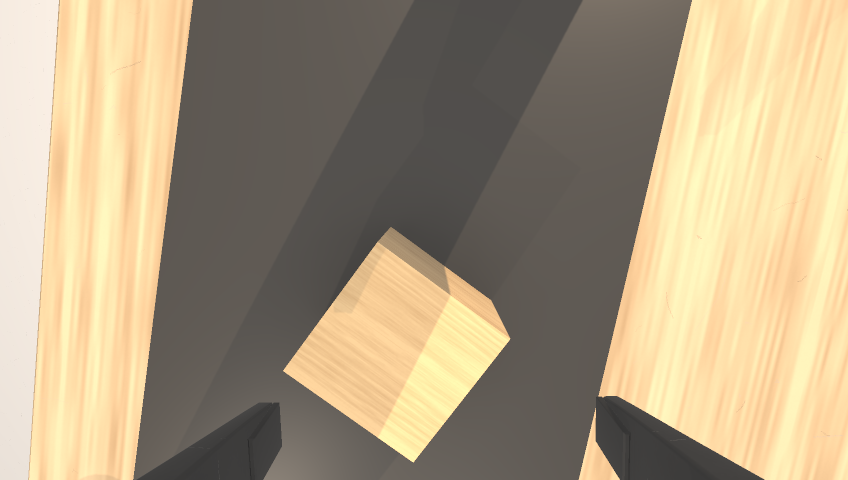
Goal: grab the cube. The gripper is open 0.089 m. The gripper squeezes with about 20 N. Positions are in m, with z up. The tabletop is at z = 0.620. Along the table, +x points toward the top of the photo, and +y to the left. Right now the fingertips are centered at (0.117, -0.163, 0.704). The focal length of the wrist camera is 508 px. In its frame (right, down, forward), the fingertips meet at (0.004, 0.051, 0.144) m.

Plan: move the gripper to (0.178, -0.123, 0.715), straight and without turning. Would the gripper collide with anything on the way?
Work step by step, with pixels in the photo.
Path of the gripper's tip: (437, 421) to (280, 207)
Height above the table: 0.084 m to 0.095 m
Nothing is in the way.
Answer: No.

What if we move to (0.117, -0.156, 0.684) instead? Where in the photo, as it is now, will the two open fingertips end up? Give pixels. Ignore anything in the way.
(278, 394) and (554, 389)

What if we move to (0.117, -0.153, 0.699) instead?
(252, 415) and (556, 410)

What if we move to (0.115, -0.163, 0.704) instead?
(281, 429) and (595, 424)

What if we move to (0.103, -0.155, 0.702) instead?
(258, 464) and (563, 460)

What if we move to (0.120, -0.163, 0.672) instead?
(308, 370) and (565, 365)

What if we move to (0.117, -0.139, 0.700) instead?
(204, 416) and (507, 411)
